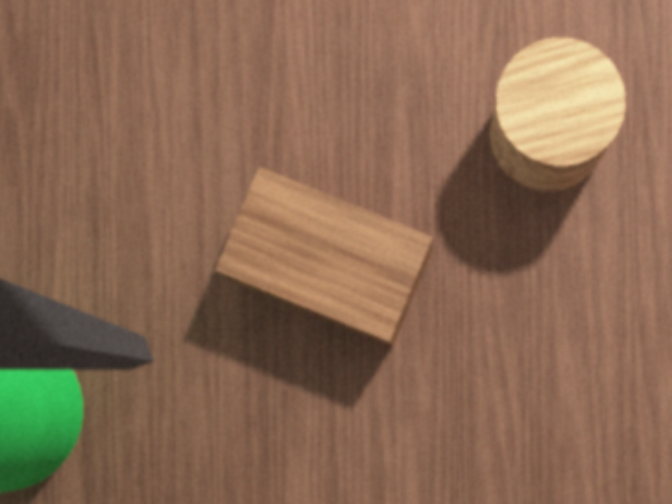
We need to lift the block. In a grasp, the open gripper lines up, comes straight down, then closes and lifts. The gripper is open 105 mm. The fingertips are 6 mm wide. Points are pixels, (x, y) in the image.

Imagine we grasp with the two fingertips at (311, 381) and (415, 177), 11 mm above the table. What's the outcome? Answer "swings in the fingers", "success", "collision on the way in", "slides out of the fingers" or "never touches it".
success
